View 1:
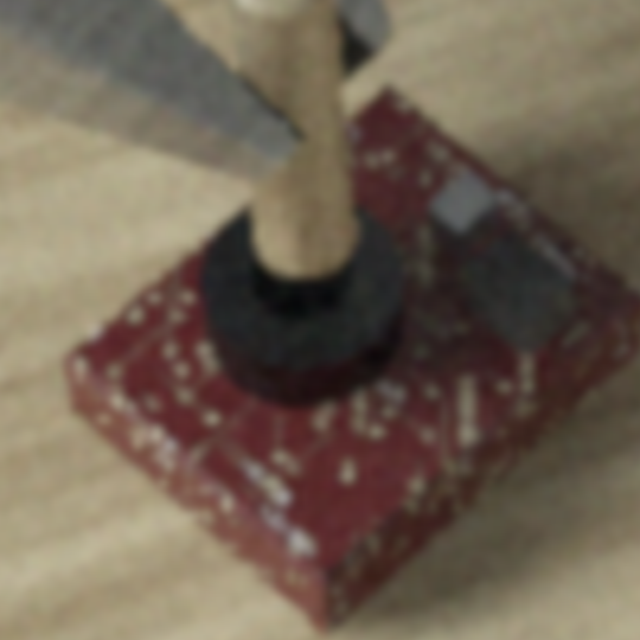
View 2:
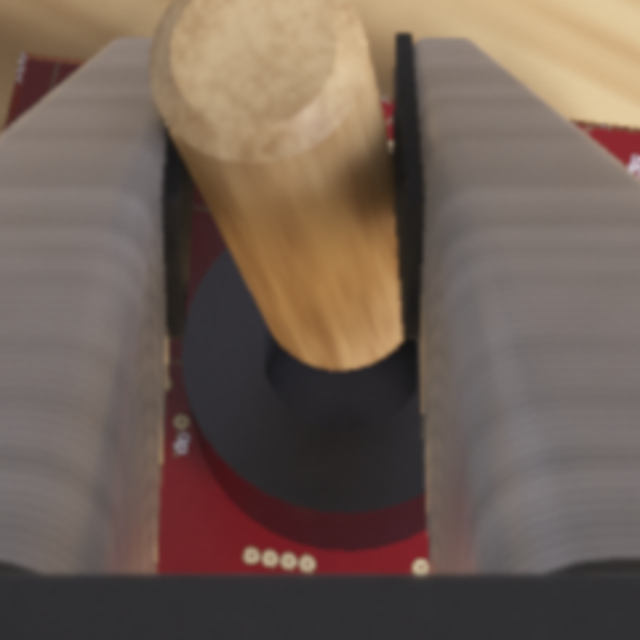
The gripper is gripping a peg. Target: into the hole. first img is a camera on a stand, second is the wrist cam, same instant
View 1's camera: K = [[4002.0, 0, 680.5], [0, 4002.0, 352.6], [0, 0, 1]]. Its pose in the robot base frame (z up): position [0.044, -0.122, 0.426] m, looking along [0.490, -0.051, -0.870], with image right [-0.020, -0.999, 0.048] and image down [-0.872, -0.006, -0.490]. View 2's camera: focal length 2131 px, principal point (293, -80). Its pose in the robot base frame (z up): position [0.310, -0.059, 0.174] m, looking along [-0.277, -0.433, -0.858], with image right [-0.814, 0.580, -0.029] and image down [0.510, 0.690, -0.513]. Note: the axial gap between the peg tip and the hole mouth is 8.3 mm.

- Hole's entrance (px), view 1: (301, 277)
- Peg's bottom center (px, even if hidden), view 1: (306, 244)
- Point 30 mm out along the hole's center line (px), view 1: (291, 138)
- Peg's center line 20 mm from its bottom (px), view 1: (295, 132)
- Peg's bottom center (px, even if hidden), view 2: (342, 294)
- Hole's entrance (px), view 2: (344, 349)
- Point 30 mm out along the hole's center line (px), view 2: (340, 181)
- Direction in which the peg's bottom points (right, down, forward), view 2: [0.12, 0.42, 0.90]
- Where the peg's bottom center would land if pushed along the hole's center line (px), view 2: (343, 335)
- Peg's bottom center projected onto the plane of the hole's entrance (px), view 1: (309, 281)
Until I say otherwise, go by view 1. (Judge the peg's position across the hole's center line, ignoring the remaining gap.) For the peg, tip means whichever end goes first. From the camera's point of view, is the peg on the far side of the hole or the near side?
The near side
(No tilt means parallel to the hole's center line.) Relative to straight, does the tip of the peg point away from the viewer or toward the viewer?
toward
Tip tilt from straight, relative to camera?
8° toward the camera.
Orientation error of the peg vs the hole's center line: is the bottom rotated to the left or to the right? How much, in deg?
1° right
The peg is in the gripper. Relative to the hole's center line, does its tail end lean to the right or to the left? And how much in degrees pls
1° left
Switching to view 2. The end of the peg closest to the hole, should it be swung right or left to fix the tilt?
It should be swung left.
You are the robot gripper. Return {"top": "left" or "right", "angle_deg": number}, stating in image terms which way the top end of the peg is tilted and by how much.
{"top": "left", "angle_deg": 5}
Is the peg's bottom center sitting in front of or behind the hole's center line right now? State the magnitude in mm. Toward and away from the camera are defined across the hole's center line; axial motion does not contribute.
1 mm behind
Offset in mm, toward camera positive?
-1 mm
